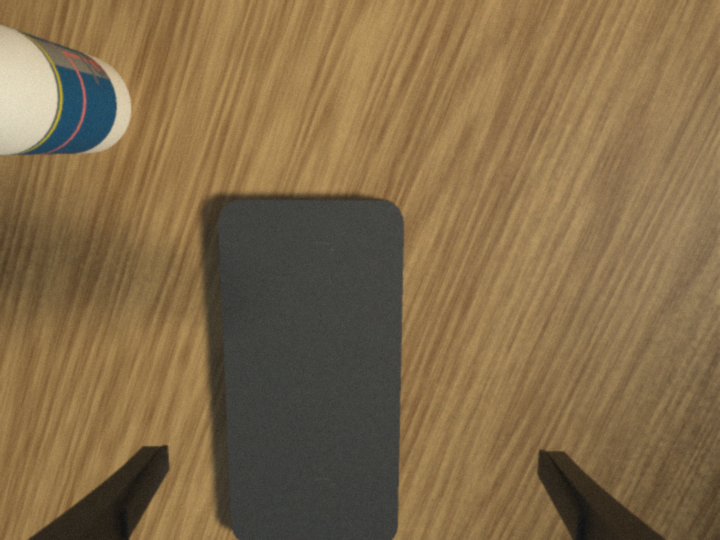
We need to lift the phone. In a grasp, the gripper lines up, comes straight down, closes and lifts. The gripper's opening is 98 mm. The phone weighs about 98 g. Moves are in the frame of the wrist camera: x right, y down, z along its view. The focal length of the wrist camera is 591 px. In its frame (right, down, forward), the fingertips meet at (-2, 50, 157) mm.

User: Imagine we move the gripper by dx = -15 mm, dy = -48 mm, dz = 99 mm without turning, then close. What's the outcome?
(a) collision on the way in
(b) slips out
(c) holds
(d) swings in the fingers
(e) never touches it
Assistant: c

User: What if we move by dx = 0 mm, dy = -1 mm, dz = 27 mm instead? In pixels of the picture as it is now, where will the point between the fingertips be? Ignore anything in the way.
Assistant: (354, 427)

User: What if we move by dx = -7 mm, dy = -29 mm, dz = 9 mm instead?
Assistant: (328, 347)

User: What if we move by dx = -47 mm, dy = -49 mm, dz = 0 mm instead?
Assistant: (175, 274)

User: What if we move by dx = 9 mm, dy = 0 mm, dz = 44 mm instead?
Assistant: (382, 417)
